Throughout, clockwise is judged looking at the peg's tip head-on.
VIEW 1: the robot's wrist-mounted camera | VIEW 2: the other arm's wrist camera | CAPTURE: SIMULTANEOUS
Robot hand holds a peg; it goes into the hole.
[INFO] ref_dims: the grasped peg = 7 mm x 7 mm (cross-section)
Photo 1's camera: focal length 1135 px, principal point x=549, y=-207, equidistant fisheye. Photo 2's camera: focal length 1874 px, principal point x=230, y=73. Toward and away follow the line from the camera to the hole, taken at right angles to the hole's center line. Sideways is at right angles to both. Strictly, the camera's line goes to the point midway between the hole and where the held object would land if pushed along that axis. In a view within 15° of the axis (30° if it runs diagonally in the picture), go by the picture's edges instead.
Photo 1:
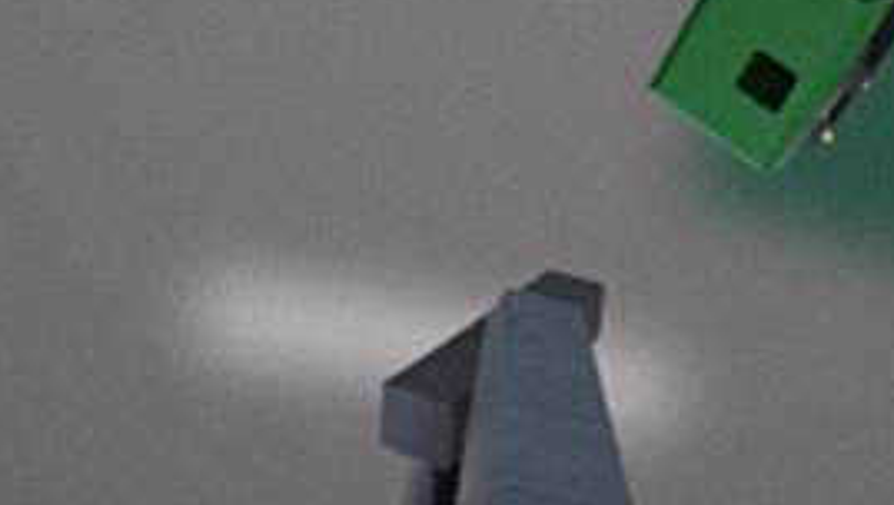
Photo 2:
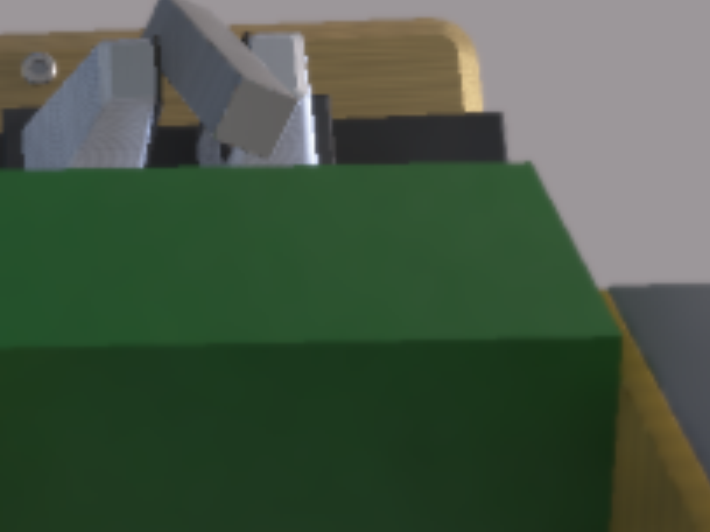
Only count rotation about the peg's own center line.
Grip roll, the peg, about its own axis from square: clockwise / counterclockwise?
Clockwise
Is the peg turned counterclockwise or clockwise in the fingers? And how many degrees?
Clockwise, 27°
